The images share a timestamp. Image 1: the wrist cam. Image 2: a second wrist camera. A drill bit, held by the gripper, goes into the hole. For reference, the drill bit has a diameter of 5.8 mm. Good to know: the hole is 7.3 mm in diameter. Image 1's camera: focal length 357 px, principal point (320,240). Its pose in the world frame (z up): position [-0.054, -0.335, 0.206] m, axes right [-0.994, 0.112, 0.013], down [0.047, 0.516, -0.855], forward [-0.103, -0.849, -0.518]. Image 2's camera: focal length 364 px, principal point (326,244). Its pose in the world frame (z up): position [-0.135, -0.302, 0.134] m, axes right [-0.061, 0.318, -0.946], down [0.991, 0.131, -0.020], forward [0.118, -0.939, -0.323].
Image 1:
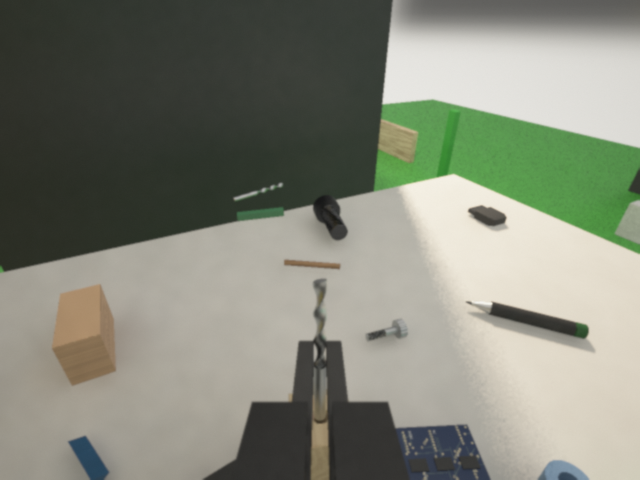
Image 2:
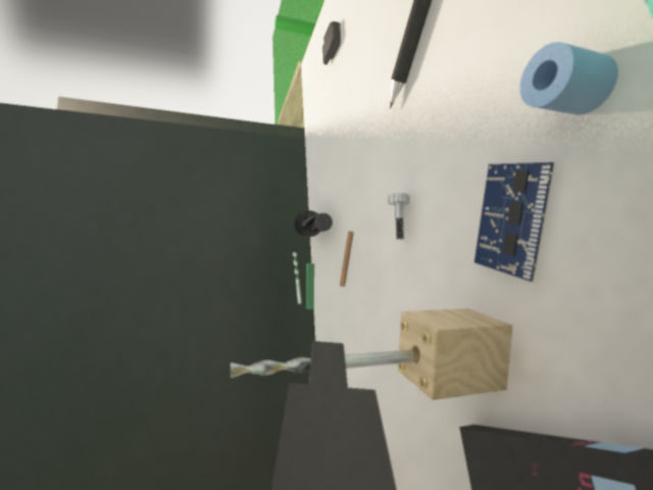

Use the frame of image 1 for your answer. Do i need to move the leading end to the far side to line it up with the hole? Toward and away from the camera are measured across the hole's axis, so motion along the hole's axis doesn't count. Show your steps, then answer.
Image 1: leading end at (319,415), hole at (320,416)
Image 2: leading end at (412,356), hole at (415,353)
Let g be the gap along the axis, d the offset away from image 1's camera, and s the offset to the right in image 1
s ≈ -0.4 mm
In image 1 it looks 0.1 mm out along the axis: 0.54 g + 0.84 d = 0.1
In image 2 it looks 1.2 mm out along the axis: 0.85 g + 0.43 d - 0.29 s = 1.2
Solving: g = 1.8 mm, d = -1.0 mm
So: yes
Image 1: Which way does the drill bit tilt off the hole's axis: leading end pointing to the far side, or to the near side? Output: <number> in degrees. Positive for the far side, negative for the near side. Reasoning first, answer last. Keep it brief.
If it were straight, the drill bit would be seen about 33° from end-on
It's seen about 35° from end-on
Its rear end leans 35 - 33 = 2° to the far side, so its leading end points to the near side
So: -2
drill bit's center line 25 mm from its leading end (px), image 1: (319,380)
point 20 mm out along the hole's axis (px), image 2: (375,357)
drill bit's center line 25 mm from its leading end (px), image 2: (361,360)
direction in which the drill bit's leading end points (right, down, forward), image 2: [0.96, 0.02, 0.28]
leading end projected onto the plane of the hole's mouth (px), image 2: (416,355)
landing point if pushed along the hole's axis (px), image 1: (319,418)
